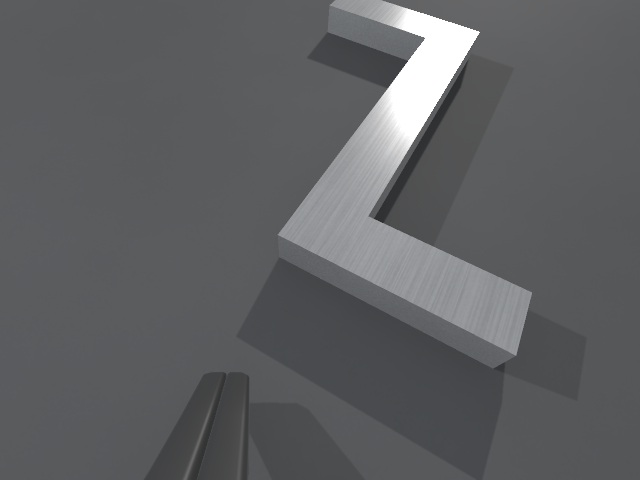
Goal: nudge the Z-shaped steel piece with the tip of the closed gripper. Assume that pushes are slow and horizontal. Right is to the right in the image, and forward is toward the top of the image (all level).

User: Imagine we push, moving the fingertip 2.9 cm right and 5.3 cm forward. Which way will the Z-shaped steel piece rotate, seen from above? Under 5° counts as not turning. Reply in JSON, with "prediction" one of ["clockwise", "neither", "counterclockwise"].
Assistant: {"prediction": "neither"}
